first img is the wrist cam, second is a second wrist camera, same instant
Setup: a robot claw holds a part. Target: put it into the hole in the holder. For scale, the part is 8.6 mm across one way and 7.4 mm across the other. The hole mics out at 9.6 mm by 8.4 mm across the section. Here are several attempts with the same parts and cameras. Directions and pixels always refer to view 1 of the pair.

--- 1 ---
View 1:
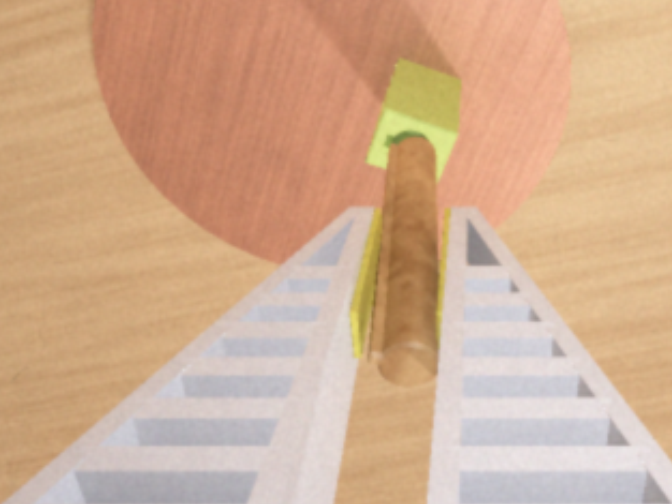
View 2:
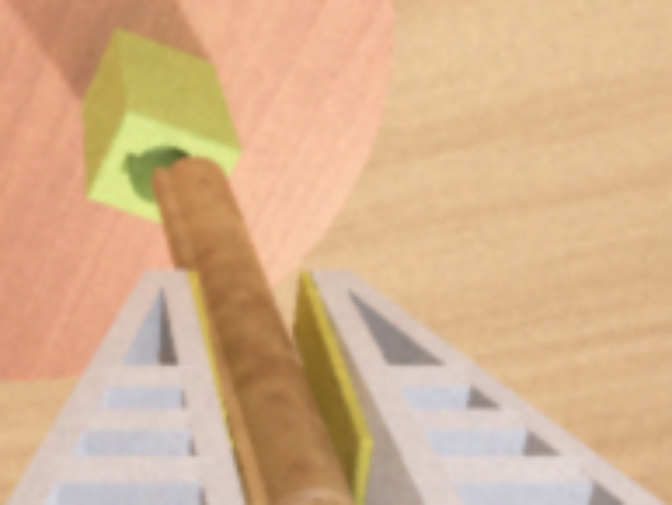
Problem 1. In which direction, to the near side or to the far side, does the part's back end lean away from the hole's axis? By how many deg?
far side, 1°
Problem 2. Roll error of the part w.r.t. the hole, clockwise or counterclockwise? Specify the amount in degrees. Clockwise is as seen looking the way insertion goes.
counterclockwise, 2°
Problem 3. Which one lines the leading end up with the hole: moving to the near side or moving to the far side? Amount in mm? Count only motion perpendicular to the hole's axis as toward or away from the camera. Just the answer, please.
far side, 6 mm
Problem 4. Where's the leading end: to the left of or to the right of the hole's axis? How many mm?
right, 1 mm
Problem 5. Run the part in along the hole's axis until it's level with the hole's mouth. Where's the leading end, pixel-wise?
(420, 124)
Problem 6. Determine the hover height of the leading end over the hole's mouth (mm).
12 mm

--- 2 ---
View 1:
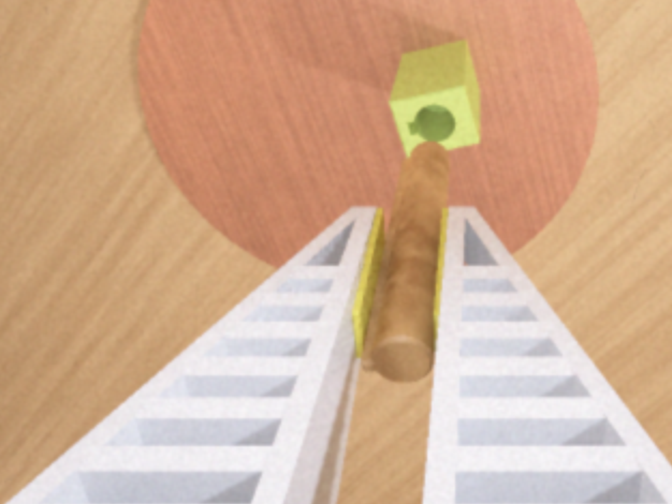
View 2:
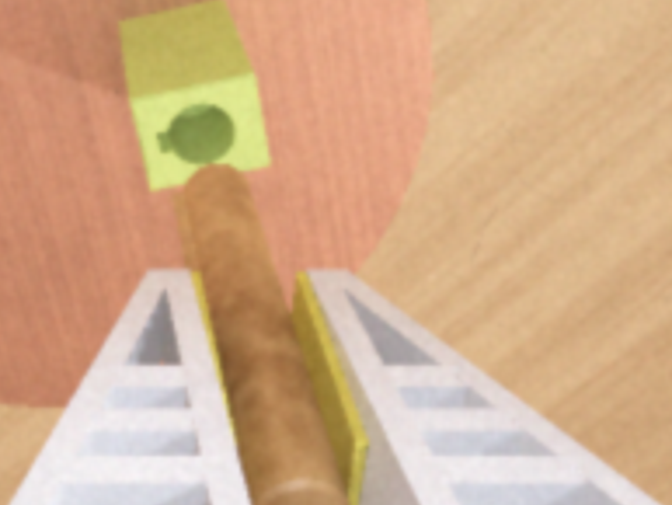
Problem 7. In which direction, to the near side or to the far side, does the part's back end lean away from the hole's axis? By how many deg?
0°
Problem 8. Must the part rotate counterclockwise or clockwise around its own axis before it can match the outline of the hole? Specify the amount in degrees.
0°
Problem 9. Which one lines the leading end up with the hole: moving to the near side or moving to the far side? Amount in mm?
0 mm
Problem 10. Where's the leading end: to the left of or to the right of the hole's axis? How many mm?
0 mm
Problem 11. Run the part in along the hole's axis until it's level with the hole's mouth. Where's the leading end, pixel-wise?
(434, 123)
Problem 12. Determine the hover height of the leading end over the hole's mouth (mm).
14 mm

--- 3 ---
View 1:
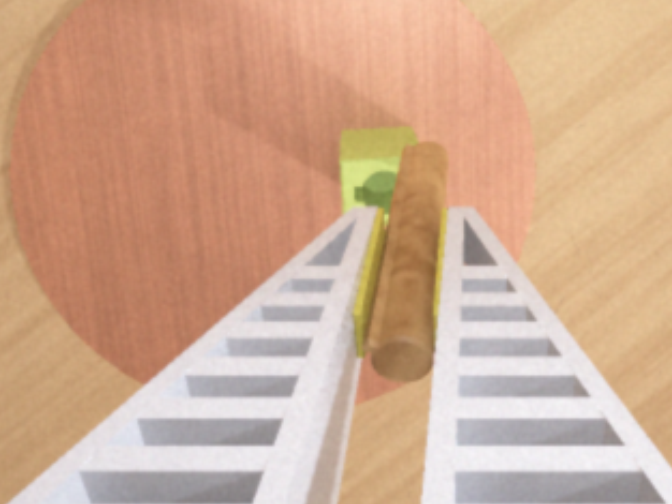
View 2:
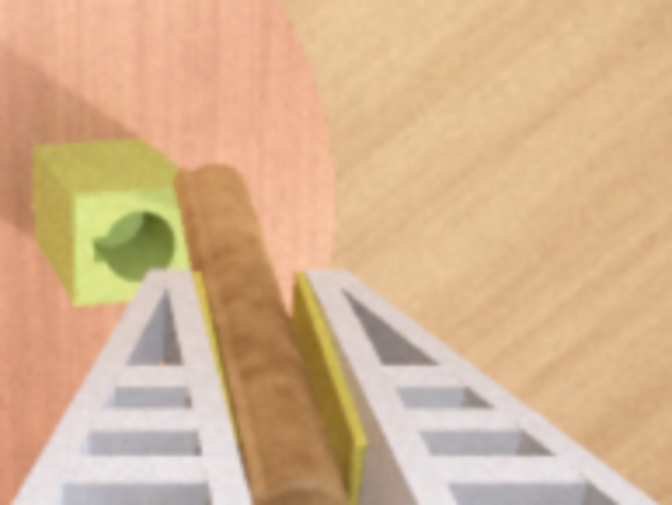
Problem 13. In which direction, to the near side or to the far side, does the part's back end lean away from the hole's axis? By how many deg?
far side, 12°
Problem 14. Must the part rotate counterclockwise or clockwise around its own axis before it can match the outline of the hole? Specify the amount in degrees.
counterclockwise, 30°
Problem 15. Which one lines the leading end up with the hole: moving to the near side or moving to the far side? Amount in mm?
far side, 4 mm
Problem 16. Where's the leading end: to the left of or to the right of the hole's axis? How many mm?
right, 9 mm
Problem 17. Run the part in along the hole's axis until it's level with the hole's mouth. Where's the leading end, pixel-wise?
(427, 156)
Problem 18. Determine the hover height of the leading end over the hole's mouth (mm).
1 mm

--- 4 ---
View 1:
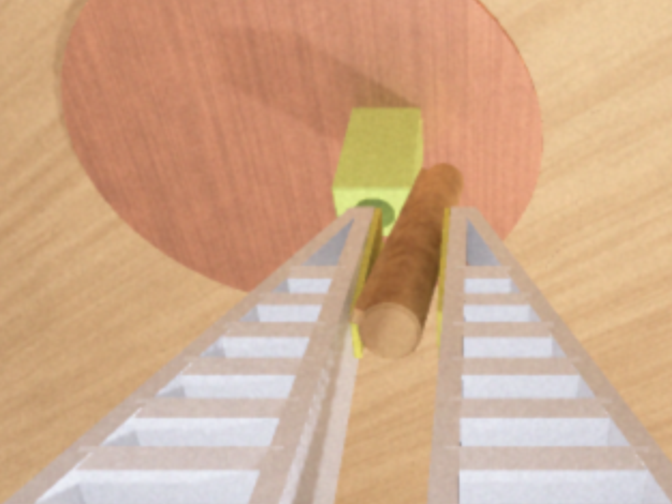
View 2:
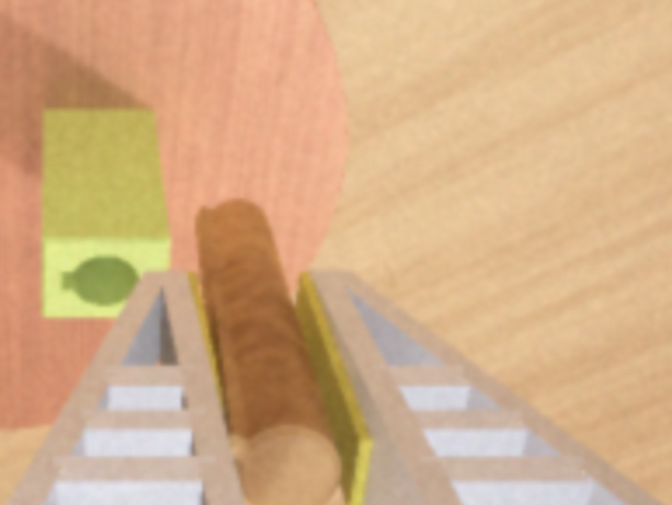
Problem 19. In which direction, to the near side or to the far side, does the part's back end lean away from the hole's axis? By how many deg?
near side, 19°
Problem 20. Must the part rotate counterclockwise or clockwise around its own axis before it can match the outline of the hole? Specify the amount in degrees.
counterclockwise, 23°
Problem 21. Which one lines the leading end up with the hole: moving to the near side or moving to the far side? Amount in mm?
far side, 14 mm
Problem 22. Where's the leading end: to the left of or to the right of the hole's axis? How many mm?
right, 12 mm
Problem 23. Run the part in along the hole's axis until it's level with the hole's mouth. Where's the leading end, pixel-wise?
(445, 165)
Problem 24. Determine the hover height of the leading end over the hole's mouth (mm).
5 mm

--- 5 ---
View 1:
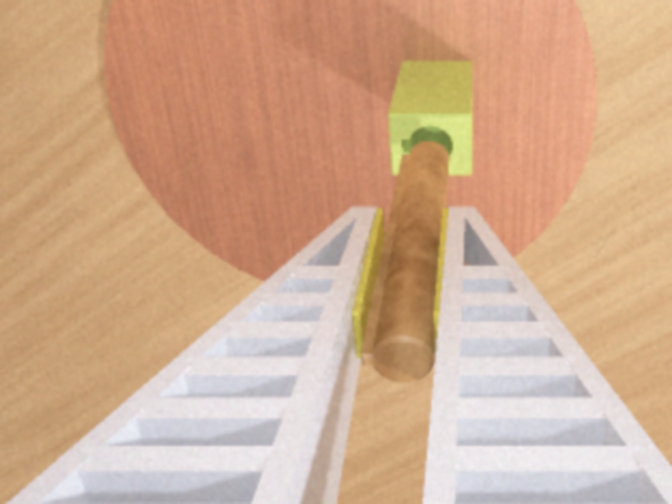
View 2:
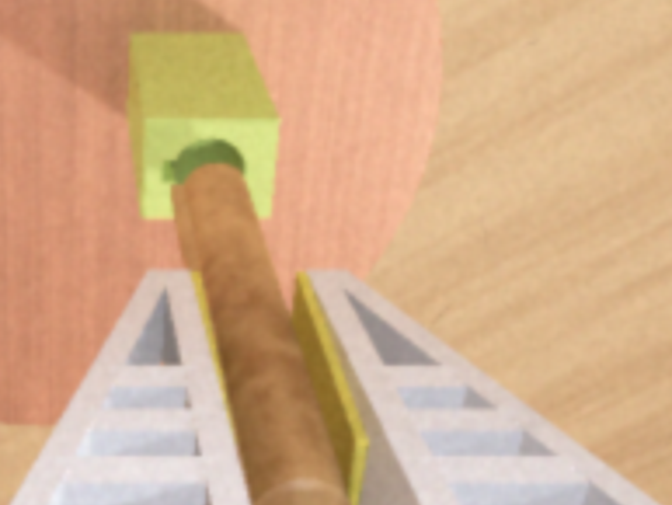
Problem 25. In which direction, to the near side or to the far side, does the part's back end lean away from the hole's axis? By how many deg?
0°
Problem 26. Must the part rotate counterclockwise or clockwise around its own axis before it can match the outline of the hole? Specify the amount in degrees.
0°
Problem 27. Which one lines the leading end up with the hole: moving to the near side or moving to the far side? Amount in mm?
0 mm
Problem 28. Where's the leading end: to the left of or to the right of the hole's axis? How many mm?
0 mm
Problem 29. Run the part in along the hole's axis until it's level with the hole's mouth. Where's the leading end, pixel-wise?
(430, 146)
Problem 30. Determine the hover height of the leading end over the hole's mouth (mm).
5 mm
